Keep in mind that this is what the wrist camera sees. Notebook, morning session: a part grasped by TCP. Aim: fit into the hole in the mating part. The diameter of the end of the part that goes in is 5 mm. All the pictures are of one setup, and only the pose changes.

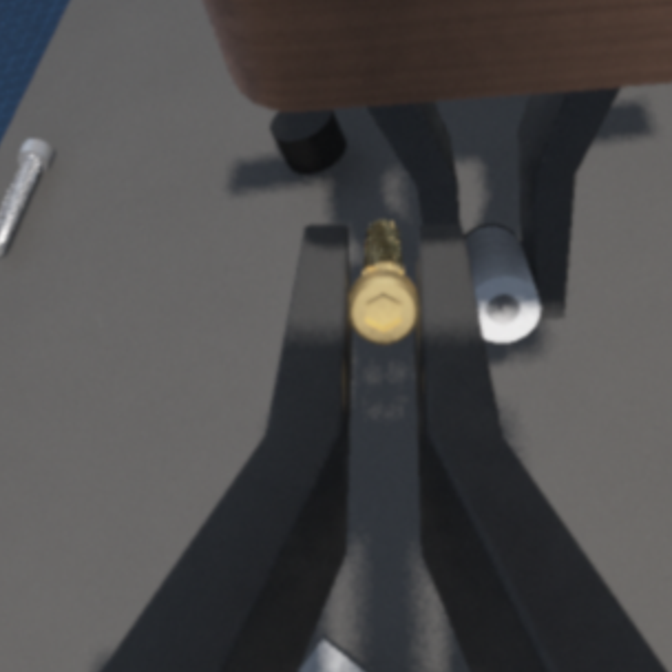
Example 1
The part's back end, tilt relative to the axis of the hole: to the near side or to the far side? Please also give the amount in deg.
near side, 8°
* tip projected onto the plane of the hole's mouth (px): (382,188)
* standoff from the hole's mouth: 19 mm

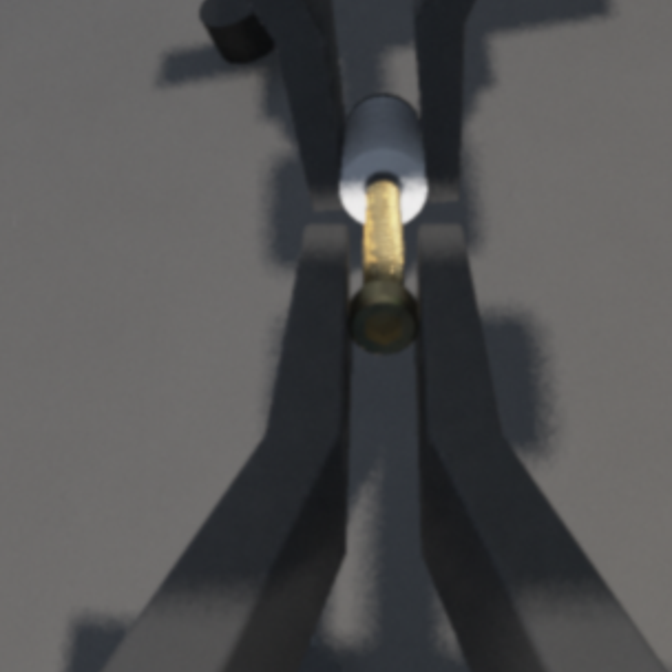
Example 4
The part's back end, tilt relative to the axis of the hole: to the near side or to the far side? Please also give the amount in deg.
0°
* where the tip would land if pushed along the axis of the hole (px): (383,189)
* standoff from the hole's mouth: 3 mm

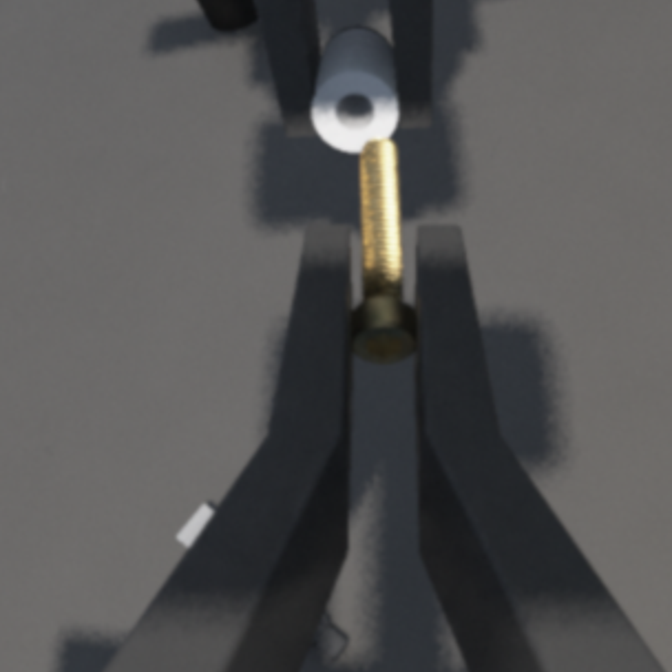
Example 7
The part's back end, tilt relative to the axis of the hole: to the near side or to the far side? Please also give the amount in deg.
far side, 18°
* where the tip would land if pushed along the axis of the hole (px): (379,123)
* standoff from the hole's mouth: 10 mm

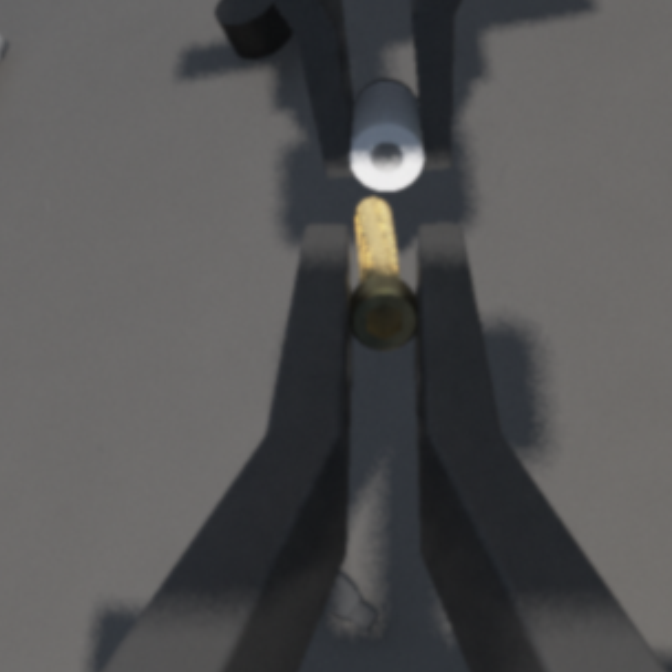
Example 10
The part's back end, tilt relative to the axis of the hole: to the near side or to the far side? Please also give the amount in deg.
near side, 6°
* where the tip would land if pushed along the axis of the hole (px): (374,137)
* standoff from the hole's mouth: 29 mm

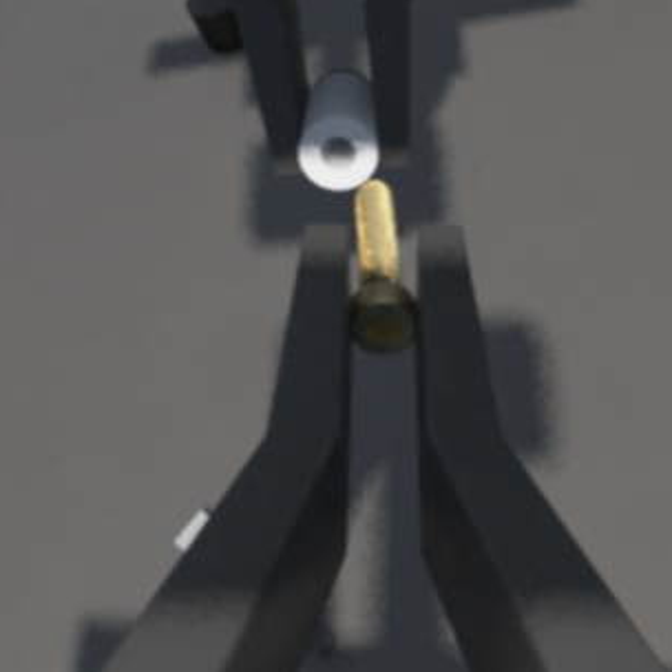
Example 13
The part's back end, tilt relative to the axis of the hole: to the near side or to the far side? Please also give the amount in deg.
0°
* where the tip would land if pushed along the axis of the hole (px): (374,147)
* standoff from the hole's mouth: 17 mm

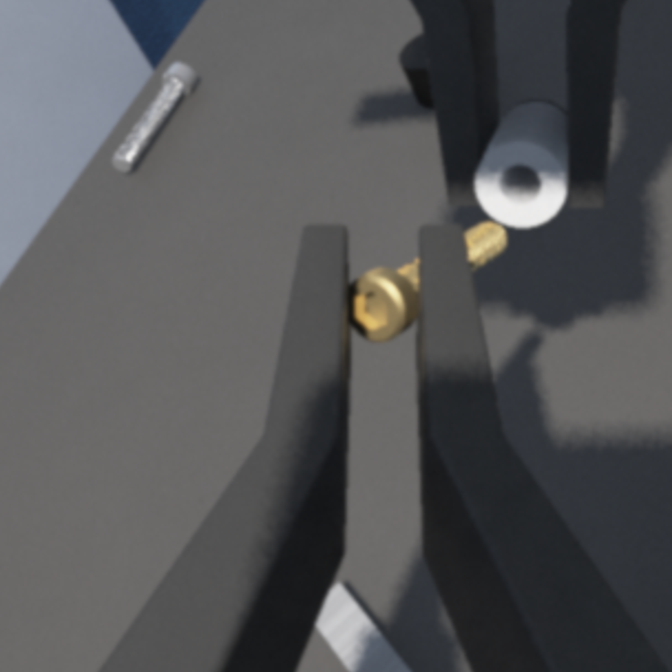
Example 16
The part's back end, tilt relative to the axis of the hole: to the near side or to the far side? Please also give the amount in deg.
near side, 2°
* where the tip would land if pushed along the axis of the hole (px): (492,235)
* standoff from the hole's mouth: 1 mm

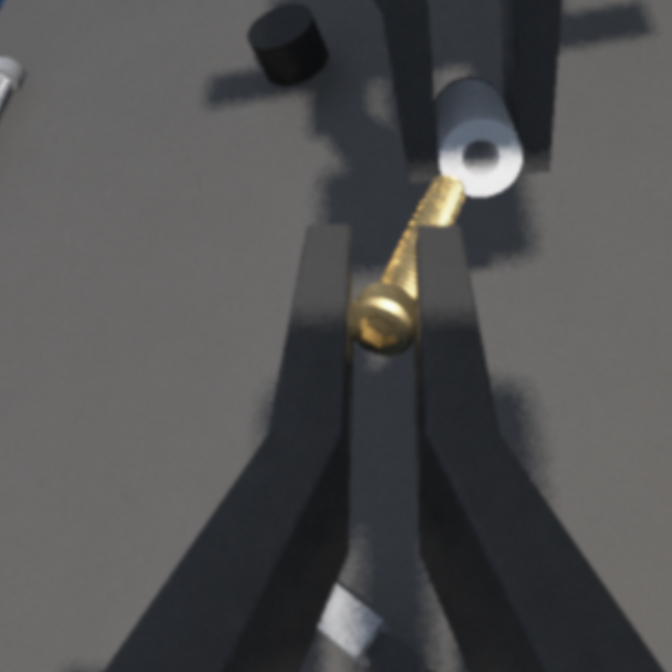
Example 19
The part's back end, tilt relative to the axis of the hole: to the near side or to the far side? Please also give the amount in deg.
far side, 3°
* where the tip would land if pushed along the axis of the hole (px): (443,159)
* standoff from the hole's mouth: 12 mm

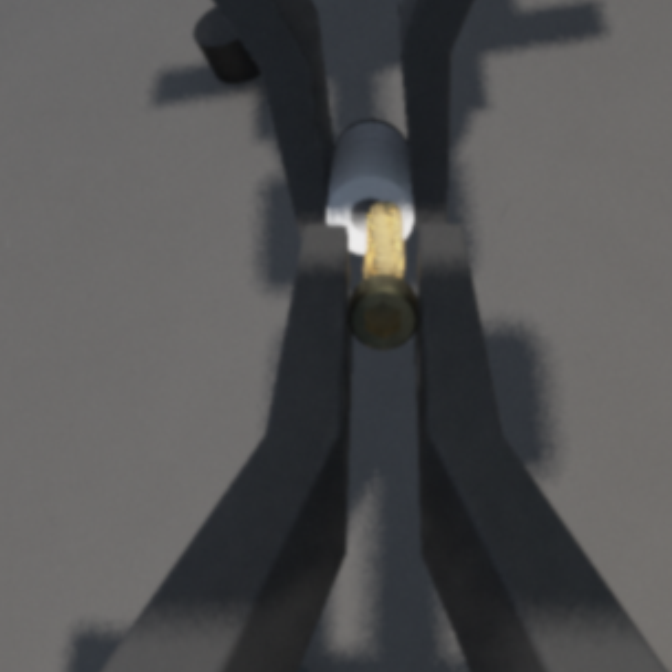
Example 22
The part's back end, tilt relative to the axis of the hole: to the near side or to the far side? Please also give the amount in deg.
near side, 6°
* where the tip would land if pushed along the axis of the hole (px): (385,215)
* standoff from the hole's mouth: 0 mm
